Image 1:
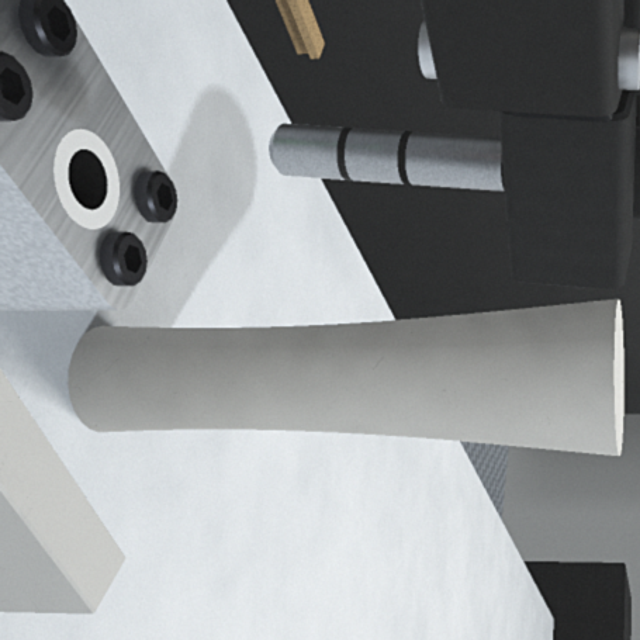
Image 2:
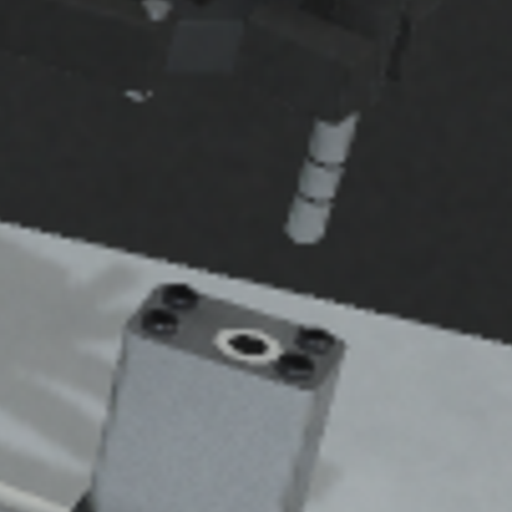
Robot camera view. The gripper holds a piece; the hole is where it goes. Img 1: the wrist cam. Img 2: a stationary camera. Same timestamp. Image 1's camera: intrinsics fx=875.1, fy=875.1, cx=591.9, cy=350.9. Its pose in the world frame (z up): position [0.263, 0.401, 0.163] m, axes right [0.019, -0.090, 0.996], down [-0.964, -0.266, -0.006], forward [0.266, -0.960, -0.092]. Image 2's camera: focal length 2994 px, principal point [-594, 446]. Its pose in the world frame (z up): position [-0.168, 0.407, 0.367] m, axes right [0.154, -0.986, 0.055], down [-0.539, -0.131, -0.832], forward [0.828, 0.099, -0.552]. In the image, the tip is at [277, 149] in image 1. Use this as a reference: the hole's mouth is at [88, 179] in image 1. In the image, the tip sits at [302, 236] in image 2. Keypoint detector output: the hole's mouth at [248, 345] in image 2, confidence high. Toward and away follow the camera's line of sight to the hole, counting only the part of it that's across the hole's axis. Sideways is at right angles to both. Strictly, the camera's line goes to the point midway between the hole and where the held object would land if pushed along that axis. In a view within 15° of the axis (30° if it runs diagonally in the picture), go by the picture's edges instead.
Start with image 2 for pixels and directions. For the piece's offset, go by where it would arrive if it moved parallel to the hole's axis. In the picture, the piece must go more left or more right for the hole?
More left

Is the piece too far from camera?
Yes

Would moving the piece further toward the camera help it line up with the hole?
Yes

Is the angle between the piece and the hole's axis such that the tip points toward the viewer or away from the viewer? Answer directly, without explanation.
Away

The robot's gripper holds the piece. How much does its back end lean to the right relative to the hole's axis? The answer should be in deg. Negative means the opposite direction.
2

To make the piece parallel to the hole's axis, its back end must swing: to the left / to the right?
Left

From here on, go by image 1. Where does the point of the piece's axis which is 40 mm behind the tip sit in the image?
[596, 170]

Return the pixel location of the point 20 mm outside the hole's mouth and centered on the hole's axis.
[251, 175]

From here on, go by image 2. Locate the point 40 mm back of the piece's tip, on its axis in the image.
[359, 42]

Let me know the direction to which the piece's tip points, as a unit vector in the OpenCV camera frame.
[-0.05, 0.77, 0.63]

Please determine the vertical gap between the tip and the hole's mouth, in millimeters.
19.6 mm

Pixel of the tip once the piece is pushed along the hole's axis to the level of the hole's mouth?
[279, 330]

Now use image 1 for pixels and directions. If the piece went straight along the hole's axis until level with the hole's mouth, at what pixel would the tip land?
[128, 153]
